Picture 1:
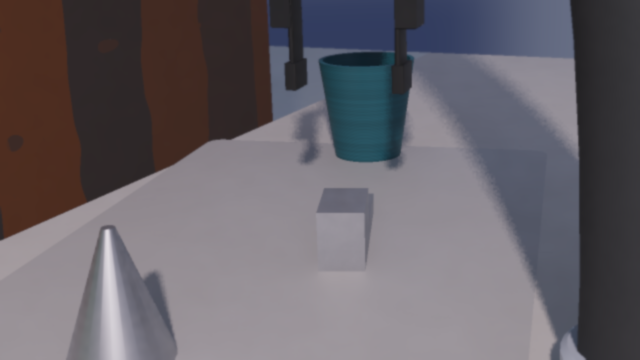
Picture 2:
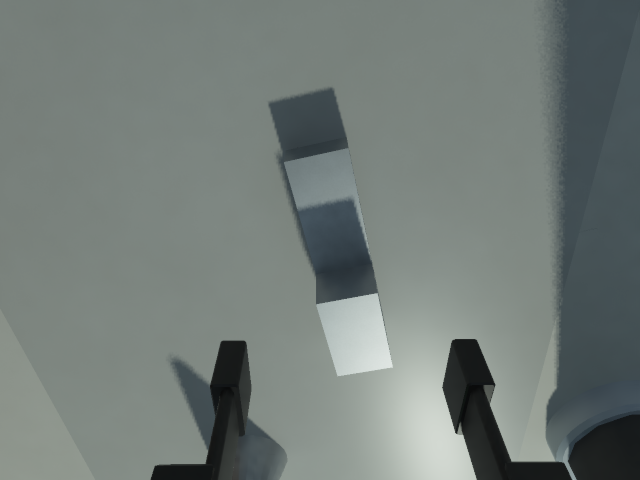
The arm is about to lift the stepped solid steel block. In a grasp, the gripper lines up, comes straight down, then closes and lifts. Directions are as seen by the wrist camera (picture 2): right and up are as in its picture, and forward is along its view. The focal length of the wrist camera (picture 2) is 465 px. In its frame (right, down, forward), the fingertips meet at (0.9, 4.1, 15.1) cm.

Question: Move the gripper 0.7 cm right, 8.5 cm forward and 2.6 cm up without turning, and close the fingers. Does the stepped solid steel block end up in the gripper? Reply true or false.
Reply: true
